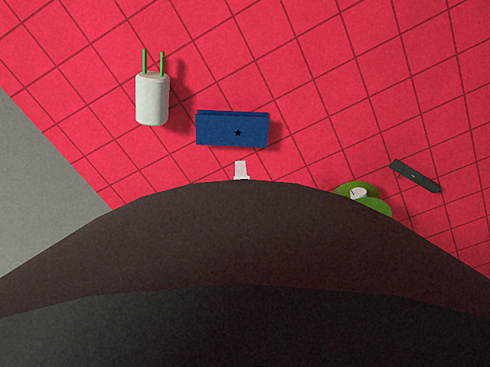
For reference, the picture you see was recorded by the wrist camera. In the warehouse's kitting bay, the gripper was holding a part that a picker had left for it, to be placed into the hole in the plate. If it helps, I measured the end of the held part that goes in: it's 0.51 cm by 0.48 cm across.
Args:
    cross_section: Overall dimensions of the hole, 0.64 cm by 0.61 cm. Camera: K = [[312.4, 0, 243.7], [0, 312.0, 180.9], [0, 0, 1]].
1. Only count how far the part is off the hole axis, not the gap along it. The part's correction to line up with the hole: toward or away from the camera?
Away
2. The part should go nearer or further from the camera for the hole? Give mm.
Further, 2.6 mm.
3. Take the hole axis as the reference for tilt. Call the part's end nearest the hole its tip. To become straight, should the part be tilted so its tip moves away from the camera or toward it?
It should be tilted so its tip moves toward the camera.
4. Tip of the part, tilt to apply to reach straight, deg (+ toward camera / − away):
4.4°
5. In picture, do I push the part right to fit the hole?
No
